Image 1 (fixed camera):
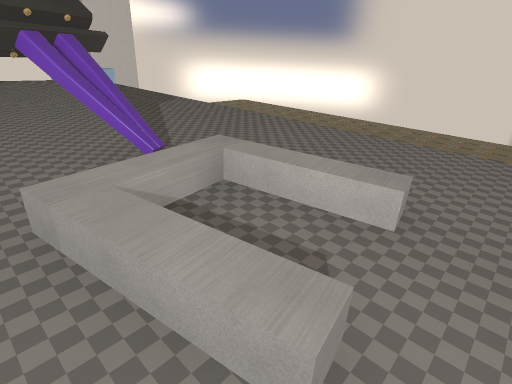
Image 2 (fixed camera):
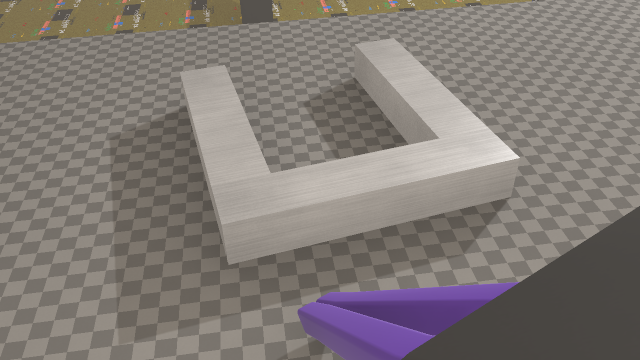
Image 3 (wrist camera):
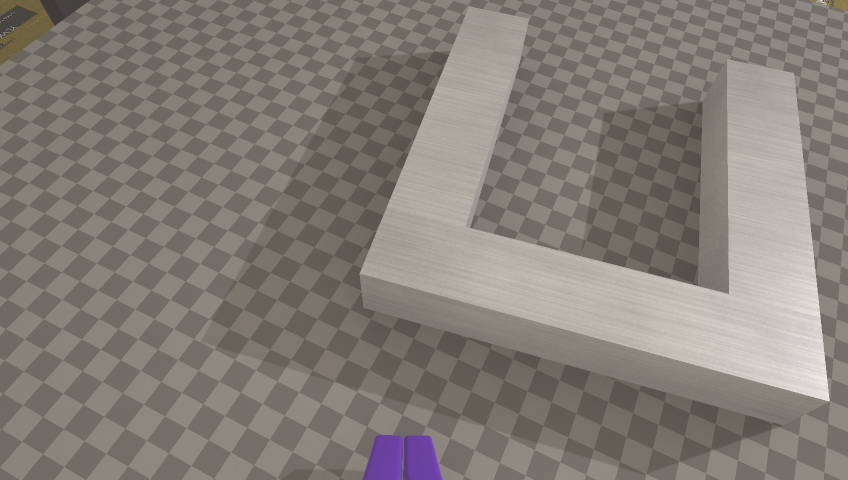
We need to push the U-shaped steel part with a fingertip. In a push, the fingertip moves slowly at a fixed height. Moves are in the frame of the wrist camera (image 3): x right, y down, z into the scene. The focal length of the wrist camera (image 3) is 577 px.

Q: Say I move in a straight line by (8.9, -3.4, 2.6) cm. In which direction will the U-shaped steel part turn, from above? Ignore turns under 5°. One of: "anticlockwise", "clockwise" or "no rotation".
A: anticlockwise
